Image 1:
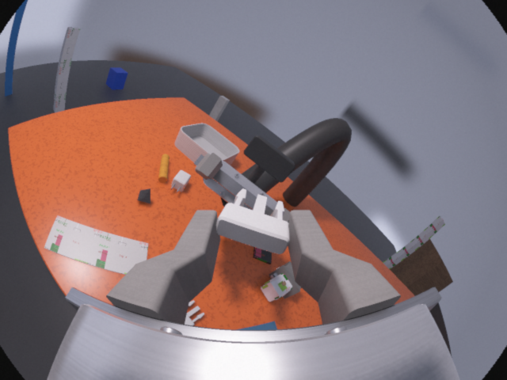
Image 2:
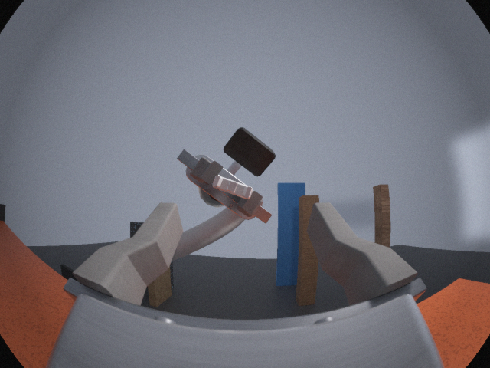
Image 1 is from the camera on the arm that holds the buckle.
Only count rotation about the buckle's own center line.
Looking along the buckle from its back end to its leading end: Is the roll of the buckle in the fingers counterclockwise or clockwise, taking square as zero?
clockwise
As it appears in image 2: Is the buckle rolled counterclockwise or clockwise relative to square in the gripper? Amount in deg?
counterclockwise, 17°
